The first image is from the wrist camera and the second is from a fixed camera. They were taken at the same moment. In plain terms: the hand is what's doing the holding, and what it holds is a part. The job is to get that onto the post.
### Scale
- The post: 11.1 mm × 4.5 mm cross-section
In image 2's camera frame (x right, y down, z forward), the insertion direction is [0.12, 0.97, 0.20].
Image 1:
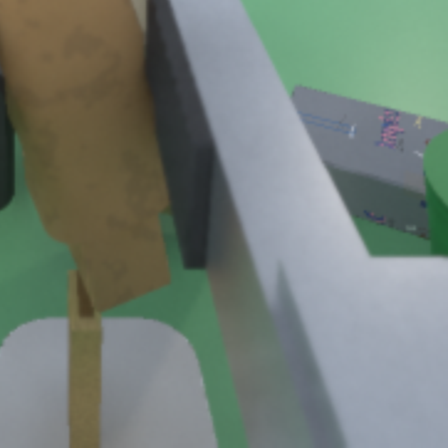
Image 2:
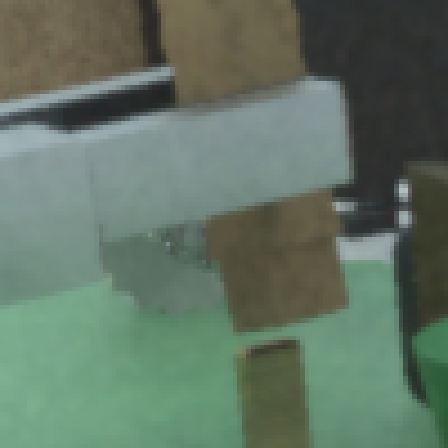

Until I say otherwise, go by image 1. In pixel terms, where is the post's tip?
[84, 292]

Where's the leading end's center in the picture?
[113, 254]

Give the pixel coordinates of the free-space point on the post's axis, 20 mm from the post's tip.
[86, 180]

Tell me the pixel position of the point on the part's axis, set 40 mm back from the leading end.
[61, 25]

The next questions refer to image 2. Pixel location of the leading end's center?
[292, 320]

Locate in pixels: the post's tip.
[267, 342]

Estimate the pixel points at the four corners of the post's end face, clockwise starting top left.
[242, 346], [285, 336], [292, 338], [248, 349]

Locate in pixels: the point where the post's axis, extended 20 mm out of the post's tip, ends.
[255, 232]

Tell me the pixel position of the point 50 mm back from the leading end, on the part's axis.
[231, 39]

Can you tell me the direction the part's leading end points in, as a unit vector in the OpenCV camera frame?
[0.21, 0.98, 0.02]

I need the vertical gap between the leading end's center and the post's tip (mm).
4.2 mm

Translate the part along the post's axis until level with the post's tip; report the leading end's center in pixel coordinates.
[295, 343]

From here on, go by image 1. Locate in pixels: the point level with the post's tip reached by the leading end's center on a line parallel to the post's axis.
[112, 276]

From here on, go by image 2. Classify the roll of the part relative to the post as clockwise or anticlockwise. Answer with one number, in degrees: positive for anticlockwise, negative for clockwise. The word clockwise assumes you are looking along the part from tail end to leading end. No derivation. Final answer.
+15.5

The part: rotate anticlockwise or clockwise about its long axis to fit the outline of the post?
clockwise

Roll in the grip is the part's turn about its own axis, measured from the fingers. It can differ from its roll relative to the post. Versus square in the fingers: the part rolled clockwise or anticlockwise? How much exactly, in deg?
anticlockwise, 16.3°

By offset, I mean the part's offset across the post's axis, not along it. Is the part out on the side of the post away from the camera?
No

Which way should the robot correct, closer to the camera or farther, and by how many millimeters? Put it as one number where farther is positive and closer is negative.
+2.5 mm

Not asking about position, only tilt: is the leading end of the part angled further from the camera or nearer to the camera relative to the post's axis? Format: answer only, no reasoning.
nearer

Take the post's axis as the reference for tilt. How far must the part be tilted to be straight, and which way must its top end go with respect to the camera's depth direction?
9.9 degrees, top end toward the camera

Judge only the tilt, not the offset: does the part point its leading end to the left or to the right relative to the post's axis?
right

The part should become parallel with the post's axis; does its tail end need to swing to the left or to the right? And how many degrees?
right, 6.3°

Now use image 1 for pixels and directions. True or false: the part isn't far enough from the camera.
False

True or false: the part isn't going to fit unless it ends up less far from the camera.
True
